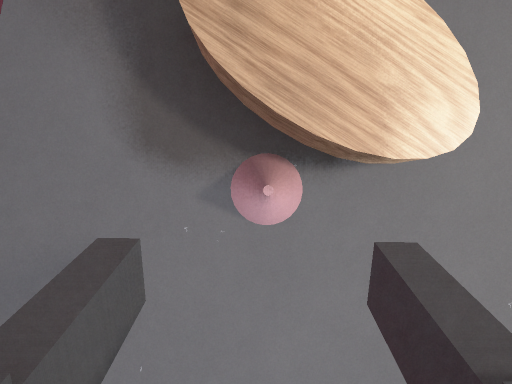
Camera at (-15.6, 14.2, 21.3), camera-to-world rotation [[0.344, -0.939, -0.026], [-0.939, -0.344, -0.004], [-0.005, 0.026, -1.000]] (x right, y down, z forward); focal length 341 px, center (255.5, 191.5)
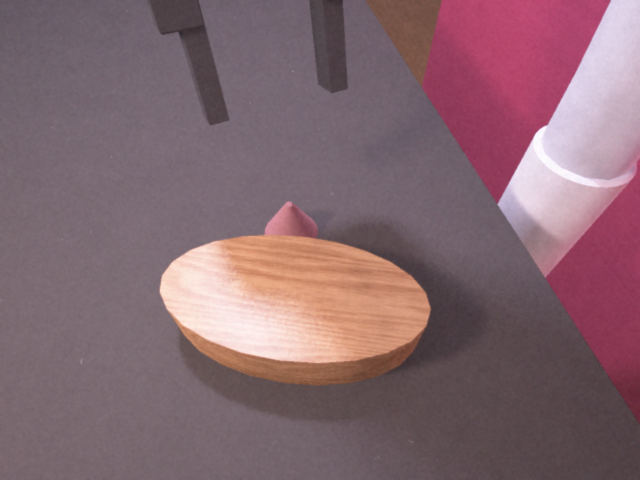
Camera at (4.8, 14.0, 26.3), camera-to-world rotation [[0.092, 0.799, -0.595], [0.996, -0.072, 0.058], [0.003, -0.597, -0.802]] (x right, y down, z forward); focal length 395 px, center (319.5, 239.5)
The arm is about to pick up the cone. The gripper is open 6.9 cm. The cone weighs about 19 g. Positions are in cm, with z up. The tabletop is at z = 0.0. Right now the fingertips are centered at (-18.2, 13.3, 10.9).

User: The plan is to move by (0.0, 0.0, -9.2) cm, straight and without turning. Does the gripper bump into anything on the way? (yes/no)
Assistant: no

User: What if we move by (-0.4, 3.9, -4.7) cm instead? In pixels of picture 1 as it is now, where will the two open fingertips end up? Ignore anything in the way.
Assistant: (93, 219) and (248, 221)

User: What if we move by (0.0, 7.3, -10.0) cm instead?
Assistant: (84, 185) and (200, 186)

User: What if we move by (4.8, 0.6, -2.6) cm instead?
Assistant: (194, 127) and (377, 129)

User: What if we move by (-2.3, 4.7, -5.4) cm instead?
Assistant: (72, 251) and (220, 253)

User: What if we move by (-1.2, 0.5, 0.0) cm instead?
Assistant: (114, 300) and (339, 303)

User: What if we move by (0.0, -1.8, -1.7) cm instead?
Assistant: (207, 274) and (401, 277)

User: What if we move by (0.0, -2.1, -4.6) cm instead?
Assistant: (222, 259) and (379, 261)

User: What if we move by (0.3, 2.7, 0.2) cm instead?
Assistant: (59, 230) and (290, 234)
